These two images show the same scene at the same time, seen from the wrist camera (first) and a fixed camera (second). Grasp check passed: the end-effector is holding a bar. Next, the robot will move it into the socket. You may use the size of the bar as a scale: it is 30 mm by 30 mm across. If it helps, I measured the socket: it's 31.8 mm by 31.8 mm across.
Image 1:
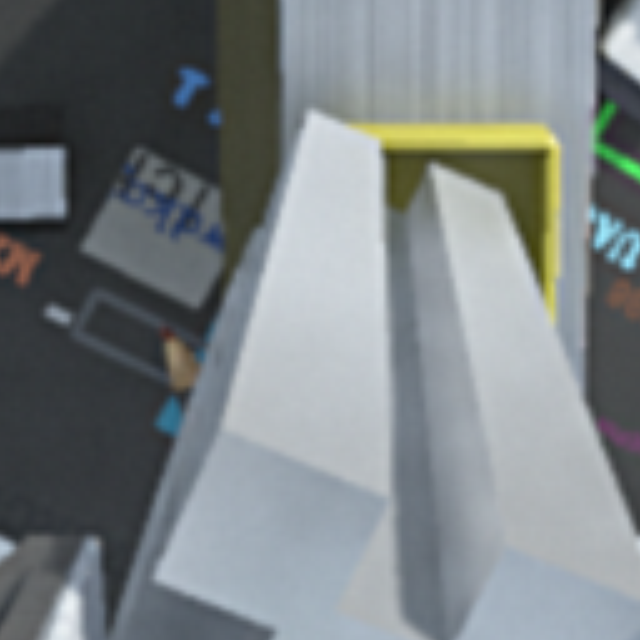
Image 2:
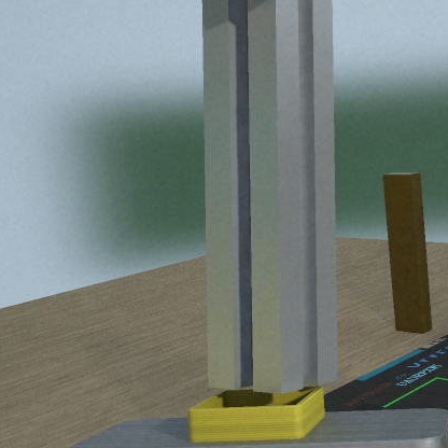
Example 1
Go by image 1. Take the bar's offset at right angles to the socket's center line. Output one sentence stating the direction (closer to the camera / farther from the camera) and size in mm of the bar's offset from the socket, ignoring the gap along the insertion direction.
The bar is 3 mm closer to the camera.
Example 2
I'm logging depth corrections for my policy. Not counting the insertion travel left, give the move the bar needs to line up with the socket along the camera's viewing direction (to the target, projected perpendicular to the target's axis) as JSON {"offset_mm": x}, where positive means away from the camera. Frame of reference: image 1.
{"offset_mm": 3}
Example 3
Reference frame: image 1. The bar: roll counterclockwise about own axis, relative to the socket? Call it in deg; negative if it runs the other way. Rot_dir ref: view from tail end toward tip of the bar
-24
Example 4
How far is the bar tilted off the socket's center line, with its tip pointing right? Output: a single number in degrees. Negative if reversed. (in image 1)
0
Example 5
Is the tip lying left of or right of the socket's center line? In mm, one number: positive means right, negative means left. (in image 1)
-11
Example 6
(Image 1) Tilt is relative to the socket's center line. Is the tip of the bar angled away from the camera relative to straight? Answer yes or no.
yes
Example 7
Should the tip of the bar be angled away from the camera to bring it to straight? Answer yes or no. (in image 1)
no
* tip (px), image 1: (362, 244)
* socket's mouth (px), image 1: (437, 254)
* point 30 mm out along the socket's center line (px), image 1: (448, 319)
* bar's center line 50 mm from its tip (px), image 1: (359, 343)
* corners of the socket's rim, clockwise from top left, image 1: (328, 149), (548, 149), (541, 355), (329, 355)
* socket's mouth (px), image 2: (258, 397)
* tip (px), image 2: (274, 383)
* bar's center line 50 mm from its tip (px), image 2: (271, 231)
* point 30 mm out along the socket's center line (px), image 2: (252, 302)
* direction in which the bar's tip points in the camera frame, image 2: [0.01, 1.00, 0.01]
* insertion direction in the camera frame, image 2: [0.06, 1.00, 0.01]
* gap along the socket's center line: 2 mm
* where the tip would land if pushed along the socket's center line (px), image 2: (274, 391)
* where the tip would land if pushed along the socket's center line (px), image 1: (362, 239)
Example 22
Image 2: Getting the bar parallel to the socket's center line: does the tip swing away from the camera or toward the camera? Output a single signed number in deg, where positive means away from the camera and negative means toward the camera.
0
